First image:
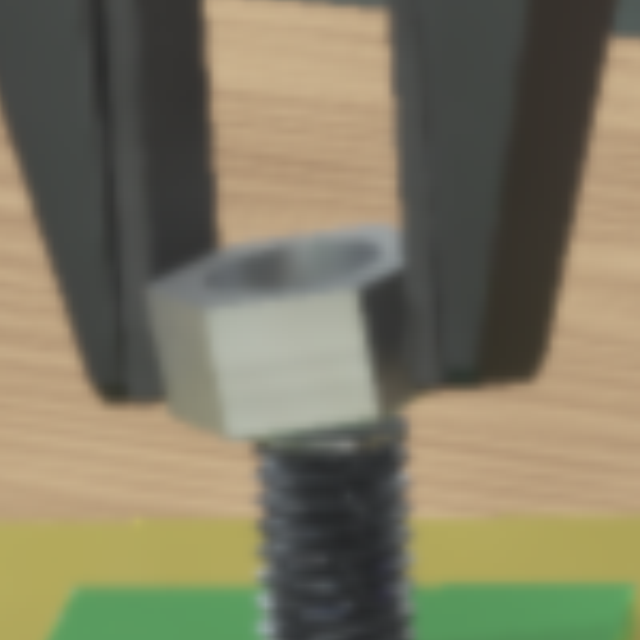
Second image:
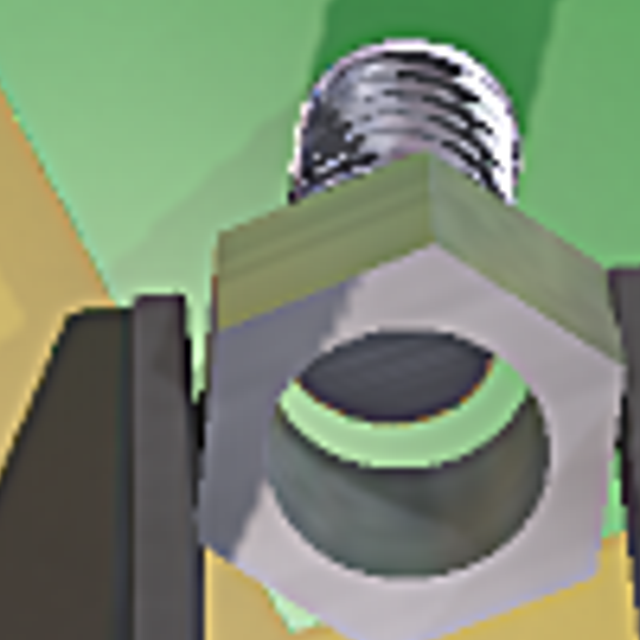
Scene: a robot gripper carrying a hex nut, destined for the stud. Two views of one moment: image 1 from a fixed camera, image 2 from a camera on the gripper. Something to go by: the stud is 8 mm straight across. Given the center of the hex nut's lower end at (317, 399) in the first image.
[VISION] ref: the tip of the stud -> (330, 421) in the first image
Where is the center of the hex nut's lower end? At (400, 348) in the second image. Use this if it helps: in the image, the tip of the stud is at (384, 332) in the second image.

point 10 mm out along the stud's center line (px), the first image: (323, 221)
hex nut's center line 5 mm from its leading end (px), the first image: (300, 301)
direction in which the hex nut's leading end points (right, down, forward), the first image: [0.16, 0.96, 0.24]
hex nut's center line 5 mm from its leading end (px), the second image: (406, 425)
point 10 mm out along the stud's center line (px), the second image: (360, 515)
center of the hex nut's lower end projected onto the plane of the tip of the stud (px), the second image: (403, 329)
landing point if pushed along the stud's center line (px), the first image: (318, 421)

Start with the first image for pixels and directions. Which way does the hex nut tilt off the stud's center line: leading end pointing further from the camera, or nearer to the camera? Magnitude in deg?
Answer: further, 2°

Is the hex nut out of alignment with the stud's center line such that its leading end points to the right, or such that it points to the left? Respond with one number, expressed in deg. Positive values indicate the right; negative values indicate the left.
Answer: +8

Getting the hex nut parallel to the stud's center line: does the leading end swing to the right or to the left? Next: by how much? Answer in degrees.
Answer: left, 8°

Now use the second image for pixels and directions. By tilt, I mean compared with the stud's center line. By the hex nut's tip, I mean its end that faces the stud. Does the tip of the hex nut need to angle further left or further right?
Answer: Further right

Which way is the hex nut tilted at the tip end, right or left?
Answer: Left
